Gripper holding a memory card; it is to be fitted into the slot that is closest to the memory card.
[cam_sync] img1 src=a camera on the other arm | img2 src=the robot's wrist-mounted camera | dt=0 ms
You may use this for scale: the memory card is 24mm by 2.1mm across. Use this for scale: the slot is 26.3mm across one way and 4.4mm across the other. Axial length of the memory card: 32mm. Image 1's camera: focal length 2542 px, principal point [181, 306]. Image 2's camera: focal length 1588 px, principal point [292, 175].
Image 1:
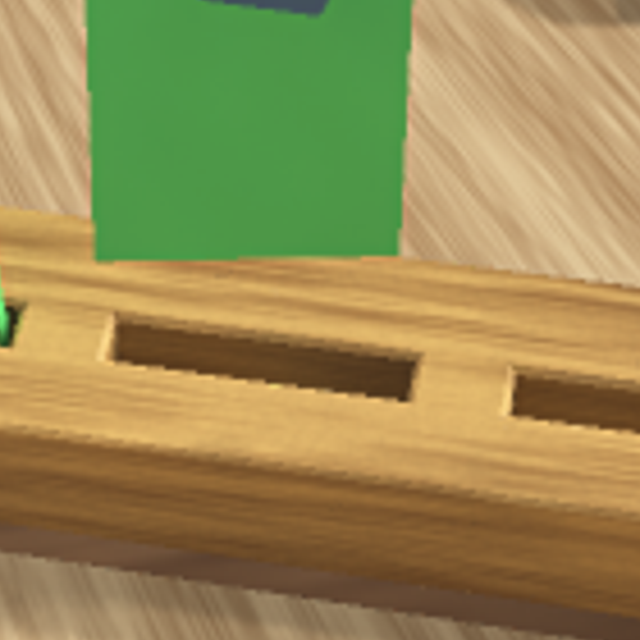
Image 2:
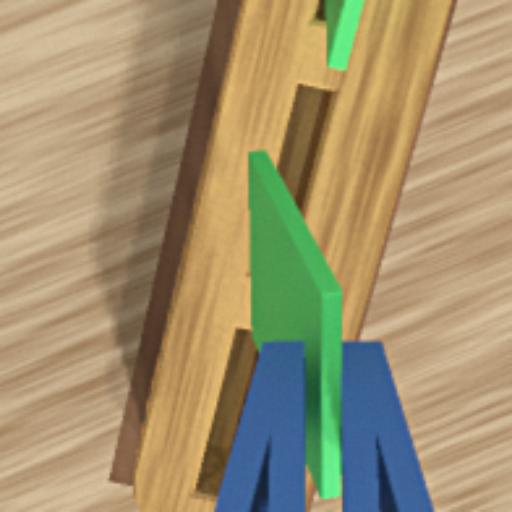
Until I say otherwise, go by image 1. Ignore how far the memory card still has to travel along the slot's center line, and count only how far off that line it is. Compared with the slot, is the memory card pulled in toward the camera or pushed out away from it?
Pulled in

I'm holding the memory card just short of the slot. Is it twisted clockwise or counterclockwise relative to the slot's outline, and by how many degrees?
Counterclockwise, 14 degrees.

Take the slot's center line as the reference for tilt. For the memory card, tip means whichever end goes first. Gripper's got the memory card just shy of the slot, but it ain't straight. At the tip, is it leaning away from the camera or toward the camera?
Toward

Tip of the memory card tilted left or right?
Left
